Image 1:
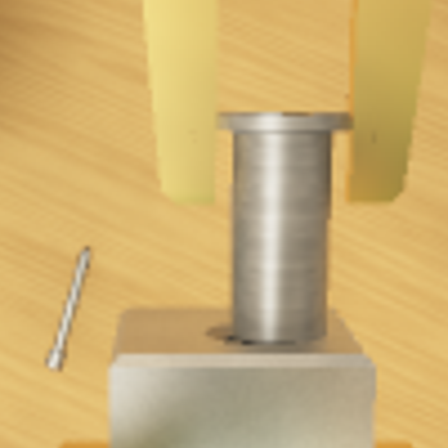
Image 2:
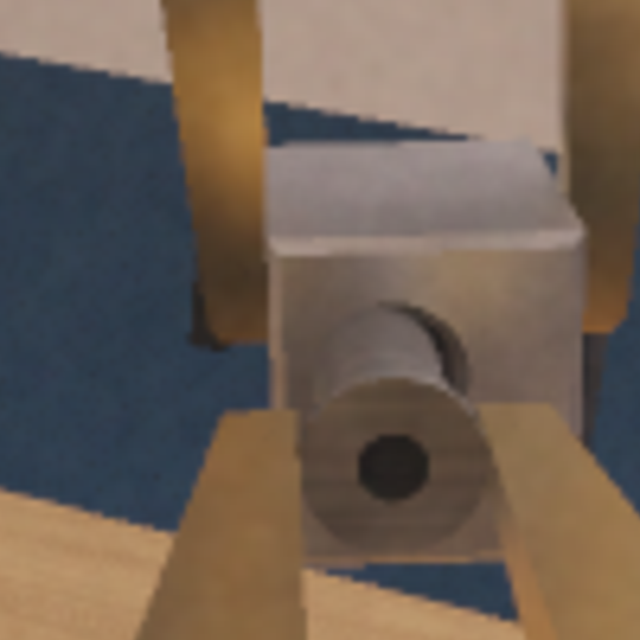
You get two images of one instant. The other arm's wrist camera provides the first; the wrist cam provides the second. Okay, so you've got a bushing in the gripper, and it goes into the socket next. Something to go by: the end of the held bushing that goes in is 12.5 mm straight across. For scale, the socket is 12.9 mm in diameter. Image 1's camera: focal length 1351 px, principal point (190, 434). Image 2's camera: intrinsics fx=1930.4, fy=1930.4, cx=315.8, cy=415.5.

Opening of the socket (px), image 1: (264, 333)
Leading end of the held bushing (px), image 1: (278, 334)
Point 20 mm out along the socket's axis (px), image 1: (267, 177)
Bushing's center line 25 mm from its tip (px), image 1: (282, 136)
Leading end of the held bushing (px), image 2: (376, 366)
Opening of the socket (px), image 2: (393, 377)
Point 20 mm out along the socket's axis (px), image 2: (406, 448)
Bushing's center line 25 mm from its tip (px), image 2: (391, 456)
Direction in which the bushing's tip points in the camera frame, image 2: [-0.02, -0.35, 0.94]
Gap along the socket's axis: 0.1 mm
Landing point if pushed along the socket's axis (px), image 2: (376, 366)
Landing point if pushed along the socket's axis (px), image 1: (278, 335)
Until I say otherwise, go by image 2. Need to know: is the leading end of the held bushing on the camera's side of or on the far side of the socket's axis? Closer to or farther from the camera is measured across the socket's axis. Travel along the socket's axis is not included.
Camera's side
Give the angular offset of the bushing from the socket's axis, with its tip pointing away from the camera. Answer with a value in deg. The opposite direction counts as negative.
0
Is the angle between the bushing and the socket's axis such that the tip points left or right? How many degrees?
0°
